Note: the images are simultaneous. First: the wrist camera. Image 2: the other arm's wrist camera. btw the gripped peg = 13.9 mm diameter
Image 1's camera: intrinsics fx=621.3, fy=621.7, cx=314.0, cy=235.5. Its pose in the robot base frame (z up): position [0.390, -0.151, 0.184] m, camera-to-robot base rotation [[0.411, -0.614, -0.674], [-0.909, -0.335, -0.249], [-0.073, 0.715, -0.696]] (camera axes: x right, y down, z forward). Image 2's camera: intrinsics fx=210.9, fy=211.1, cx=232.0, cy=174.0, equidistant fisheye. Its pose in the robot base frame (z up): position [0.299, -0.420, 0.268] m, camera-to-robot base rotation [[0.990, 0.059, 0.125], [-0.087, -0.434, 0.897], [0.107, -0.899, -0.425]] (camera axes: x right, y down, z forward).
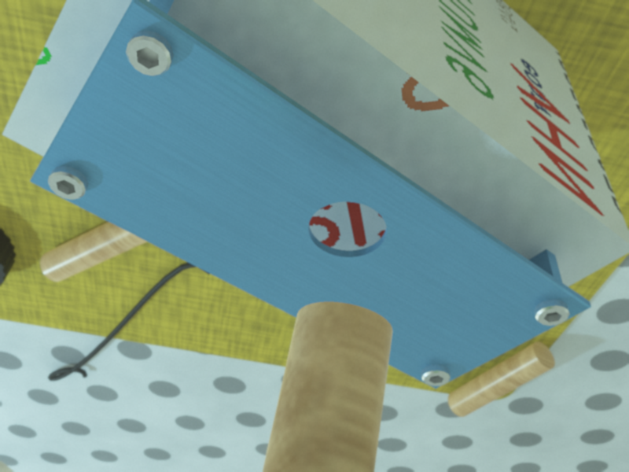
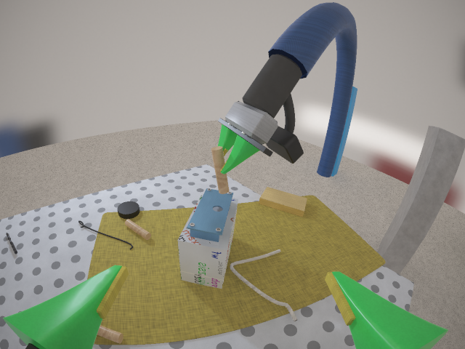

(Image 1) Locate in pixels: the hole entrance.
(347, 230)

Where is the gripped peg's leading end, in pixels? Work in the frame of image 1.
(344, 324)

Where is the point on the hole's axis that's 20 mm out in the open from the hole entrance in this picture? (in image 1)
(342, 320)

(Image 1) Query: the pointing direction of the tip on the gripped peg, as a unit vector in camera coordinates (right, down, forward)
[0.19, -0.83, 0.53]

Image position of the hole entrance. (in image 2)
(217, 208)

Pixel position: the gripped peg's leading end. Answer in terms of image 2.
(224, 191)

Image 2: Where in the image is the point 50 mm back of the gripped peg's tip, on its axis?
(218, 155)

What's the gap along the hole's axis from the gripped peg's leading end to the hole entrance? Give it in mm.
26.0 mm

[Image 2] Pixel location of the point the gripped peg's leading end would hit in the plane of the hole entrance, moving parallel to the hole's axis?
(222, 207)

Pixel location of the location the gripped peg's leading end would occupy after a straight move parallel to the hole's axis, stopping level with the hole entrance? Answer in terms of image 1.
(350, 202)

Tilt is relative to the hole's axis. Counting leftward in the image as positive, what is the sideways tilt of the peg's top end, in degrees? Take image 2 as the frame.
13°

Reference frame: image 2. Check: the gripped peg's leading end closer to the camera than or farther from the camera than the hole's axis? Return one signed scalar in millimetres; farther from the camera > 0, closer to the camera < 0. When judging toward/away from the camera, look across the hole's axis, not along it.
3.3

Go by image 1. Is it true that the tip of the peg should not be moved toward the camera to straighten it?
Yes

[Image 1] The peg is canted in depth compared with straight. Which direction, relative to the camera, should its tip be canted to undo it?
Away from the camera

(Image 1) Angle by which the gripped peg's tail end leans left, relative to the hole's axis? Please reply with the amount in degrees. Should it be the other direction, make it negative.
7

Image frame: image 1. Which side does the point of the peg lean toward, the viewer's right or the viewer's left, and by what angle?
The viewer's right, 7°
